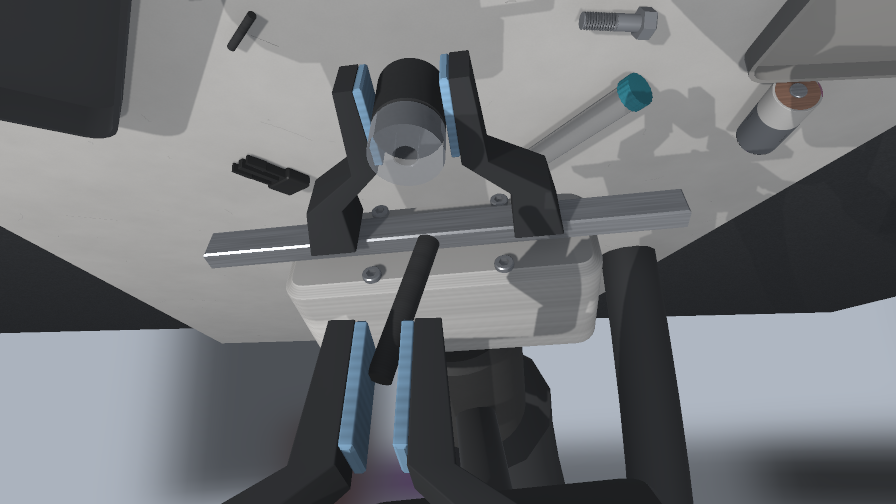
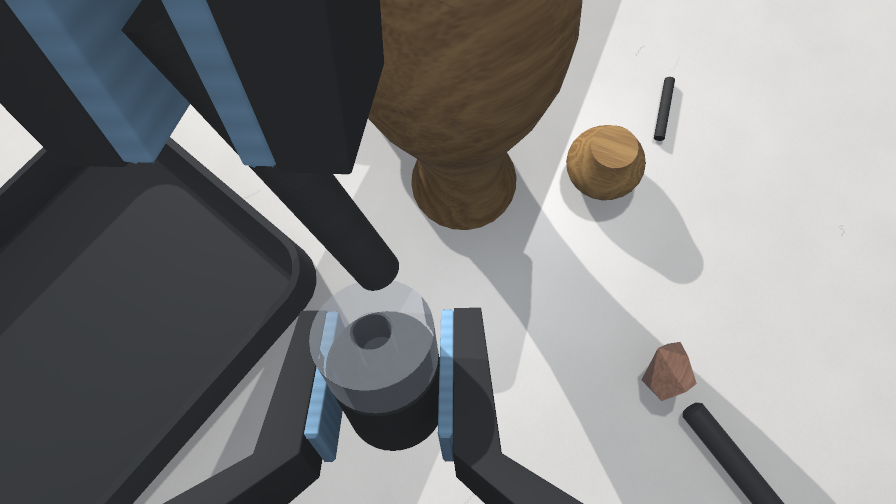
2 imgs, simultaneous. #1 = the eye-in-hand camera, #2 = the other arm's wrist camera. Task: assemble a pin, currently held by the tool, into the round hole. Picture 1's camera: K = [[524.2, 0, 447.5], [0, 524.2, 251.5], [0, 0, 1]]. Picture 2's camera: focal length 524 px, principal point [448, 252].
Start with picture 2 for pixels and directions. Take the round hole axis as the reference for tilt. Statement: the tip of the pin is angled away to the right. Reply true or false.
true
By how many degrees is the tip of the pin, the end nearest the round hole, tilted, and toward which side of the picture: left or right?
16° to the right
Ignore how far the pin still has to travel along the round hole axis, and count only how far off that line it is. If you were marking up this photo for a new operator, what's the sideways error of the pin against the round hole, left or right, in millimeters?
Right, 3 mm
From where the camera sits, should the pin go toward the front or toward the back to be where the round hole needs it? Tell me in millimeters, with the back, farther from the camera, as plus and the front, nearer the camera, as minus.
+5 mm
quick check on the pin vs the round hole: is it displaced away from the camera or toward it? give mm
toward the camera, 5 mm
